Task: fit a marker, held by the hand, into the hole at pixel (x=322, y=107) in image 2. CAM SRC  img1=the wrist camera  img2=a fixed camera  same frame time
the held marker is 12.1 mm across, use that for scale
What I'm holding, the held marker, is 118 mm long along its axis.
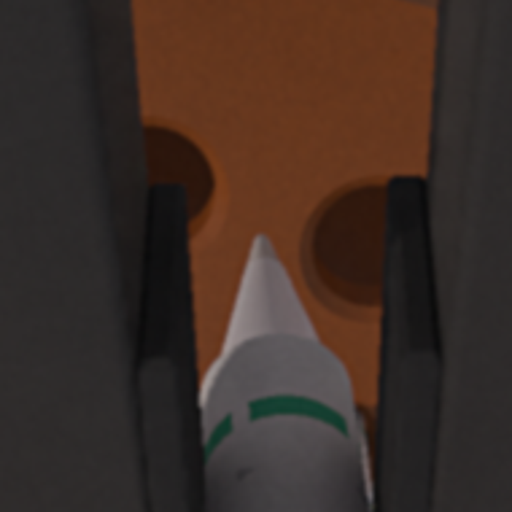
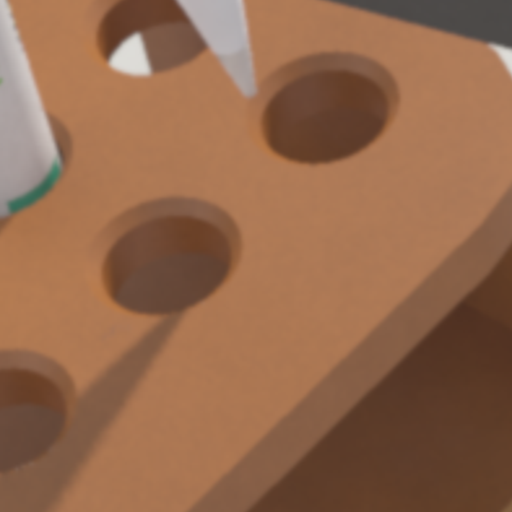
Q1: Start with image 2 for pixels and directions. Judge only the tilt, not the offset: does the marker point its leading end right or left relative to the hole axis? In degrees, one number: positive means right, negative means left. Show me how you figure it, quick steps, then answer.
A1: Leading end at (249, 92)
10 mm back along its center line: (220, 18)
If it were straight, that would be at (229, 17)
The difference has a component of 9.7 px left
At about 10.67 px/mm, that's 9.7 / 10.67 = 0.9 mm
Its back end leans asin(0.9 / 10) = 5° that way, so its leading end points right
Final answer: 5

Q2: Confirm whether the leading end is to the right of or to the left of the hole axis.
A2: Left

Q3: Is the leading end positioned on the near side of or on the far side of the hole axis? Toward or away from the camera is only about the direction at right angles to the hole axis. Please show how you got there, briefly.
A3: Image 2: leading end at (249, 92), hole at (322, 107)
Image 1: leading end at (261, 240), hole at (150, 195)
Let g be the gap along the axis, d the offset away from image 2's camera, and s the offset to the right in image 2
s ≈ -6.5 mm
In image 2 it looks 3.1 mm out along the axis: 0.72 g + 0.7 d + 0.01 s = 3.1
In image 1 it looks 10.9 mm across the axis (right is positive): -0.68 d - 0.74 s = 10.9
Solving: g = 13.1 mm, d = -9.0 mm
Final answer: Near side

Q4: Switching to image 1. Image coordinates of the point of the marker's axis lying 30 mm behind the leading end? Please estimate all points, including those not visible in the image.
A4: (277, 413)

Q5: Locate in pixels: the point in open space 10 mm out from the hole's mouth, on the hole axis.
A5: (144, 232)

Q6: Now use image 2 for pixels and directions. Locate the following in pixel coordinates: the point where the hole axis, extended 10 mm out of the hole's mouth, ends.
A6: (304, 36)

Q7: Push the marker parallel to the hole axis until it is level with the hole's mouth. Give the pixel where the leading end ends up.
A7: (274, 185)

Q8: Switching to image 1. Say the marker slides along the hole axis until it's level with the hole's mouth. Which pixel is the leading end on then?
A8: (261, 191)

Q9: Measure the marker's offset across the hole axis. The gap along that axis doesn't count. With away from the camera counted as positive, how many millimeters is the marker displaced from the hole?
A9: -1.2 mm

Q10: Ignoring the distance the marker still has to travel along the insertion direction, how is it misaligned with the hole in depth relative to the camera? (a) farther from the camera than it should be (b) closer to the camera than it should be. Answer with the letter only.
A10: b
